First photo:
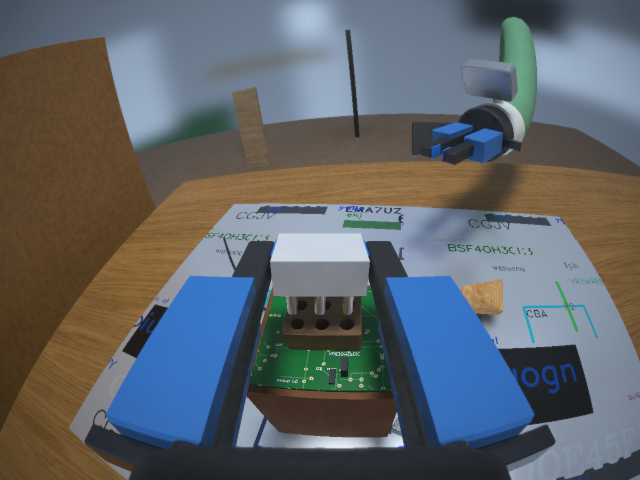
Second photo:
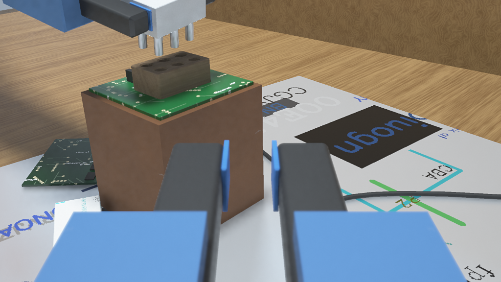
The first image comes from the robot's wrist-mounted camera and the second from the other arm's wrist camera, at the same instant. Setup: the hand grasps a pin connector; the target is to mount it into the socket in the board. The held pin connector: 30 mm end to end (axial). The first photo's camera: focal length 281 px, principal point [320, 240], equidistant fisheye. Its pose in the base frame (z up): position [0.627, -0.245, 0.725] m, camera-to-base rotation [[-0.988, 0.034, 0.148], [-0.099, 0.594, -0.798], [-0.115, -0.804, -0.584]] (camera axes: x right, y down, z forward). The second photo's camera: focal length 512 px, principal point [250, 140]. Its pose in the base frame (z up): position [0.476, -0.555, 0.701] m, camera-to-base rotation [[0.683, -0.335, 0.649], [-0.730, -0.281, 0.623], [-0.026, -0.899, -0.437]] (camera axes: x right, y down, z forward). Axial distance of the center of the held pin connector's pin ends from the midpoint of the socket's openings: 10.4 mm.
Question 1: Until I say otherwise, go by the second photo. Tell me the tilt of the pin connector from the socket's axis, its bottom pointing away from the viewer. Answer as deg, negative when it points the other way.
12
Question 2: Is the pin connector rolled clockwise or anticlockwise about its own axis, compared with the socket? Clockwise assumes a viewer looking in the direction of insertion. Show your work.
Across its bottom, its midline runs from [148, 51] to [183, 34]
Matched to the socket, that would run from [146, 50] to [185, 35]
So it's rolled about 6° anticlockwise
So: anticlockwise
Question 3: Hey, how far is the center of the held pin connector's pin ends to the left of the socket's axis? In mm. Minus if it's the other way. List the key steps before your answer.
Bottom at [166, 42], socket at [170, 61]
Gap along the axis ≈ 10.4 mm
Pushed straight in, it lands at [168, 61]
Its miss has a component of 2.1 px to the left
Scale that way ≈ 1.8 px/mm
Offset = 2.1 / 1.8 = 1.2 mm
So: 1.2
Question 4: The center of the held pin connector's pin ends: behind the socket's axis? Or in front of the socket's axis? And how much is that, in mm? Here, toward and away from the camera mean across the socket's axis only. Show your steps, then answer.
The second photo: bottom at [166, 42], socket at [170, 61]
The first photo: bottom at [319, 303], socket at [323, 313]
Let g be the gap along the axis, d the offset away from the second photo's camera, and s the offset to the right in the second photo
s ≈ -1.2 mm
In the second photo it looks 10.5 mm out along the axis: 0.96 g + 0.29 d = 10.5
In the first photo it looks -0.6 mm across the axis (right is positive): -0.77 d - 0.64 s = -0.6
Solving: g = 10.4 mm, d = 1.8 mm
So: 1.8 mm behind
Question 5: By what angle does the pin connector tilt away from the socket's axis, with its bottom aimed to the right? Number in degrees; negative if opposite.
-2
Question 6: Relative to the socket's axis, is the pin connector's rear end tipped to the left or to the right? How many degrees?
2° right
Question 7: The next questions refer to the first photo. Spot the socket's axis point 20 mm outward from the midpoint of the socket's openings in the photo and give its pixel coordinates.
[318, 285]
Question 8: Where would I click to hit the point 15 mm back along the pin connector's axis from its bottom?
[319, 275]
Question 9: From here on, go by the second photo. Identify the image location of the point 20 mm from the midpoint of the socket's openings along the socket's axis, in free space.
[167, 26]
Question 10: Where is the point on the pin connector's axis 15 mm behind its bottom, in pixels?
[165, 17]
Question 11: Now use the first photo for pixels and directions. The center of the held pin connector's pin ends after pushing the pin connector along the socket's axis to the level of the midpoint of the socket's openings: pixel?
[322, 317]
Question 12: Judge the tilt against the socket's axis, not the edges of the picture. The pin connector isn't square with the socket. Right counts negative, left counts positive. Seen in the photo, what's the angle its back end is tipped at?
-8°
